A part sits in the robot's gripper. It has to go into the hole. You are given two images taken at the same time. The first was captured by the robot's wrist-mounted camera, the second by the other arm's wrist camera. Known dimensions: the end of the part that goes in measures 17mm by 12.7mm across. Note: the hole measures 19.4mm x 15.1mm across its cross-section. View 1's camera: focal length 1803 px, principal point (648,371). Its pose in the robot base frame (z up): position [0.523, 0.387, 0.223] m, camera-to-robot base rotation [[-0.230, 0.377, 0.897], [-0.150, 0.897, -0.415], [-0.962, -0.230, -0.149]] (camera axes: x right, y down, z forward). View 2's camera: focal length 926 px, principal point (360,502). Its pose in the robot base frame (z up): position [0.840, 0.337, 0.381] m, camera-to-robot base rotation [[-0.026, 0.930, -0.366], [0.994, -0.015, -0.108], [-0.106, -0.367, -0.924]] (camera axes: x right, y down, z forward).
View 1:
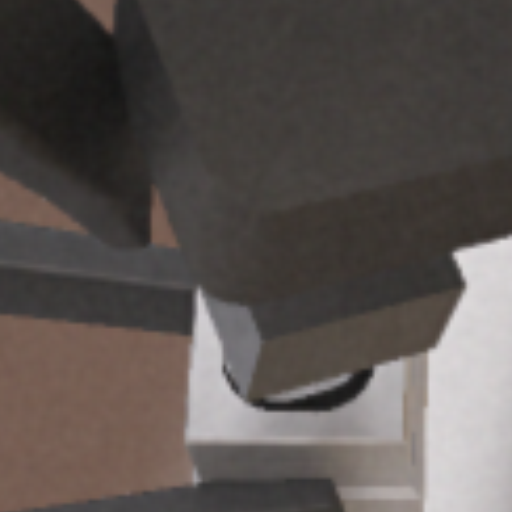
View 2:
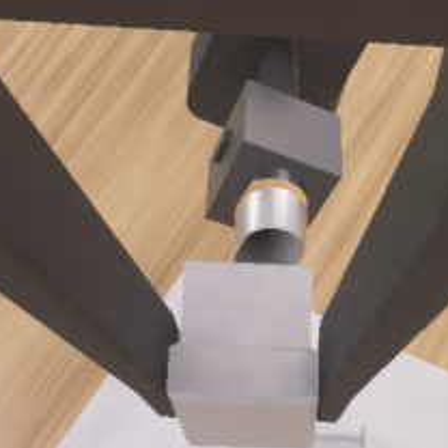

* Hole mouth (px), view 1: (299,357)
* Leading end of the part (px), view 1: (292,350)
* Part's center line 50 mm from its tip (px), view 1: (361,140)
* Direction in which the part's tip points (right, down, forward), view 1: [-0.30, 0.40, 0.86]
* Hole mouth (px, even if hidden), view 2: (252,295)
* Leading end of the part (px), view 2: (269,256)
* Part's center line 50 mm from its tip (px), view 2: (276,78)
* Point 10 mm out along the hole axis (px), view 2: (254,248)
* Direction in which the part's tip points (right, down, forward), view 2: [0.01, 0.90, -0.44]
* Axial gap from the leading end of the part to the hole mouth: 8.5 mm
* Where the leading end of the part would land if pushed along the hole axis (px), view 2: (267,296)
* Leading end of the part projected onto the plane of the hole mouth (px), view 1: (299,378)
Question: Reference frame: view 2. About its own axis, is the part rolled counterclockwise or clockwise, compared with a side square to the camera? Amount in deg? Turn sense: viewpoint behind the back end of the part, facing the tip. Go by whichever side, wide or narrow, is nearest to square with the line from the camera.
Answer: Counterclockwise, 21°
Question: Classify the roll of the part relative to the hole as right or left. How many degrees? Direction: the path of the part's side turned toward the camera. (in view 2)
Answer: Right, 23°
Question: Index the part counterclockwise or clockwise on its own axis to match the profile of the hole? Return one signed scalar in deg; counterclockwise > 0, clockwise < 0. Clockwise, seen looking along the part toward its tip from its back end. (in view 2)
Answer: -23
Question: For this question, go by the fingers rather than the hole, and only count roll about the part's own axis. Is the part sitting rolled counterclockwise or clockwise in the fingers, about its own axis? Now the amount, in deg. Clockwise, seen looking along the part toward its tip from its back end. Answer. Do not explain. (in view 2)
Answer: Counterclockwise, 23°
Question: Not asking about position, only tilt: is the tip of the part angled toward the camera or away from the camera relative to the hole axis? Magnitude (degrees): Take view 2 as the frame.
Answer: Toward, 13°
